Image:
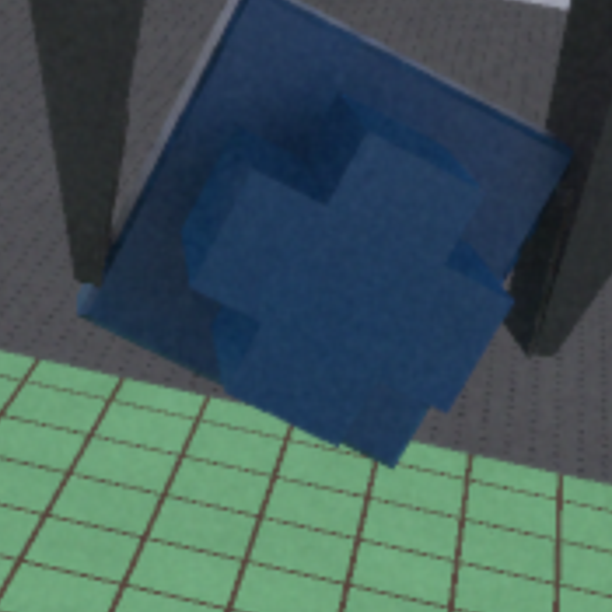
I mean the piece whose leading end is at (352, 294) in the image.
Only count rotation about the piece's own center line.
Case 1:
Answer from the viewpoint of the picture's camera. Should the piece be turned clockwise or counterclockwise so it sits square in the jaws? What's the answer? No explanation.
Counterclockwise
